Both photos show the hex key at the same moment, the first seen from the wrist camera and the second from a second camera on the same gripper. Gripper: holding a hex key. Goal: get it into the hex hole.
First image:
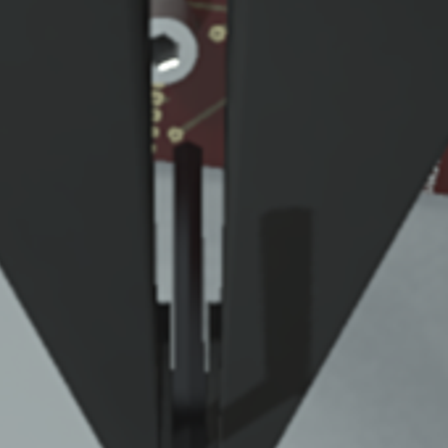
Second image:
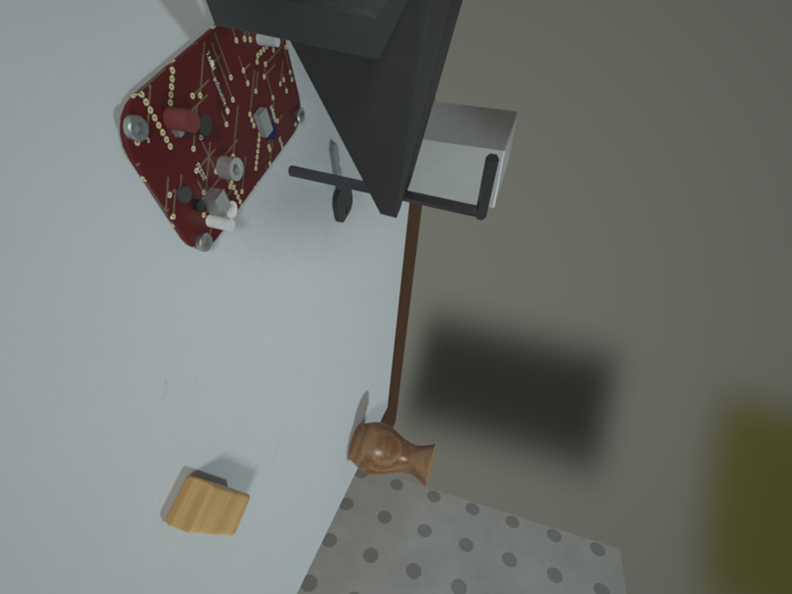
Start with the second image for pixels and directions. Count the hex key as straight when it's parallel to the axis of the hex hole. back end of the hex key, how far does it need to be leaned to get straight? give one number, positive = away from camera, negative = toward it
-2°

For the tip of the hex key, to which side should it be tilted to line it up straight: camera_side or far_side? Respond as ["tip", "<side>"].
["tip", "far_side"]

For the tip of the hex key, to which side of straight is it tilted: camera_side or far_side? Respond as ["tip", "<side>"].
["tip", "camera_side"]

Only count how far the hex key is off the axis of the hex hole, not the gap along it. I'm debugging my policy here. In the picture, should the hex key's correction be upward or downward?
Downward

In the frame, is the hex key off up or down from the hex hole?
up

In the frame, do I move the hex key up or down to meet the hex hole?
down

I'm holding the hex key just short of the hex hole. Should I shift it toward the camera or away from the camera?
I should shift it toward the camera.

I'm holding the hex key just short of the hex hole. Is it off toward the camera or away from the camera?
It's off away from the camera.

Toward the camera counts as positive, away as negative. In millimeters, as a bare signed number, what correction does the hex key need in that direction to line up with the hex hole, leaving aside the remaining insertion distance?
0.9

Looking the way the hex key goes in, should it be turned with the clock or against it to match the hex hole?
With it

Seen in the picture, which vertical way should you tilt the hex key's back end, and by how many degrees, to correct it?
Up, 2°

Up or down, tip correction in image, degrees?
Down 2°

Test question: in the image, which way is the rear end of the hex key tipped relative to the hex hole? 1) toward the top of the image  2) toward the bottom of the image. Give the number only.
2
